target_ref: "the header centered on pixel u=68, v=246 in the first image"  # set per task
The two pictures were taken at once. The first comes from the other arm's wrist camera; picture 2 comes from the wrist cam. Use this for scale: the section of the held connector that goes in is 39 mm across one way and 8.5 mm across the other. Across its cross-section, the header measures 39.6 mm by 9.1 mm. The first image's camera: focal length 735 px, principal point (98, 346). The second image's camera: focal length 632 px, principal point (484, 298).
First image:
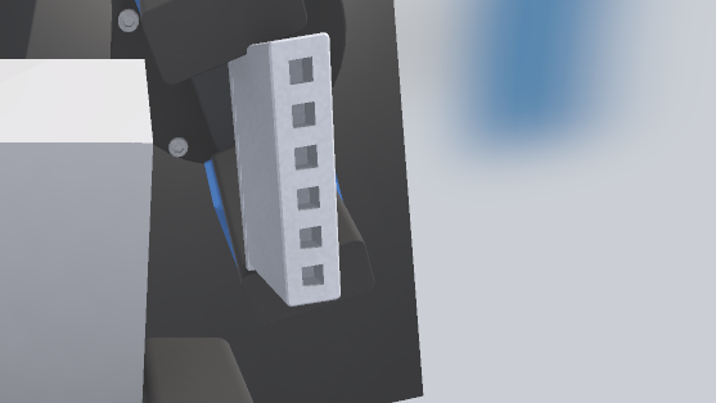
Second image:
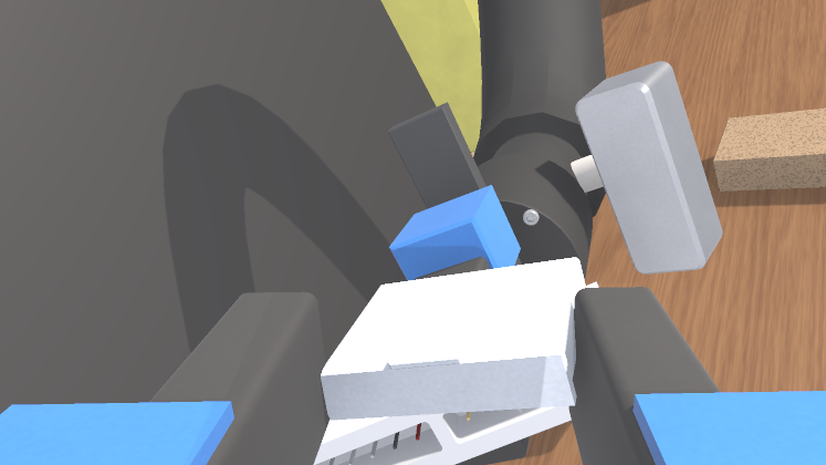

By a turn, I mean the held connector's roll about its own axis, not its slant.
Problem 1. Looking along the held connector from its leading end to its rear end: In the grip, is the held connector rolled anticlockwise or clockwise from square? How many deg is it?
Clockwise, 16.3°
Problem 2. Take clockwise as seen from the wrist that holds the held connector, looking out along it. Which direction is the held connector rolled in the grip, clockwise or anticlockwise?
Anticlockwise
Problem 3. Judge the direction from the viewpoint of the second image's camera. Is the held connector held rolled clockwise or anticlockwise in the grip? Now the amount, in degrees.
Anticlockwise, 16.3°
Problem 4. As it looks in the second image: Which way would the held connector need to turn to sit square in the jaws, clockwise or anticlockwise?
Clockwise
